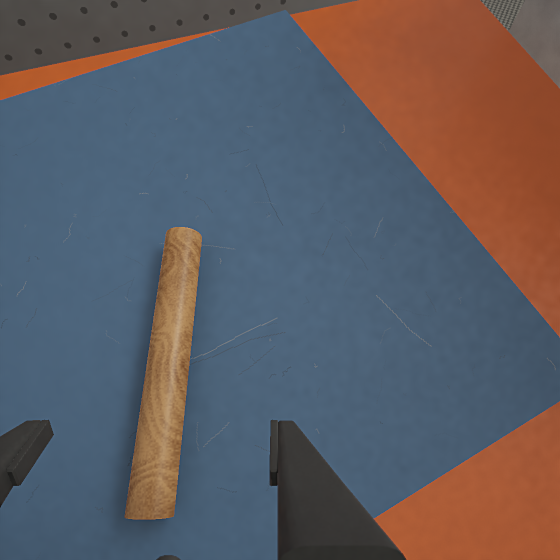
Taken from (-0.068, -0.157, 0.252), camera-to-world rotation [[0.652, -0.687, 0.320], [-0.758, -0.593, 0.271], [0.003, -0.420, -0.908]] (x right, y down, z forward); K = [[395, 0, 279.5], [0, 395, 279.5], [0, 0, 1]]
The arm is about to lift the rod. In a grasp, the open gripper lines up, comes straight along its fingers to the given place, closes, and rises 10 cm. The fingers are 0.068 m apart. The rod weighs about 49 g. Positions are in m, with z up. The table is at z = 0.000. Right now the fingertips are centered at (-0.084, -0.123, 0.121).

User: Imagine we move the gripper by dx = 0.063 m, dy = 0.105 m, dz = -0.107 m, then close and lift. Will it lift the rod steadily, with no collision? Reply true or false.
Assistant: true

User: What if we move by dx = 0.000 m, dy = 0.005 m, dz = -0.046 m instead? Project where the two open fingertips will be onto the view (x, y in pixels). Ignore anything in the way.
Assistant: (101, 426) and (262, 426)

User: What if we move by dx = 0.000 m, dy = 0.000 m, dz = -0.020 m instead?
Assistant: (80, 431) and (271, 431)
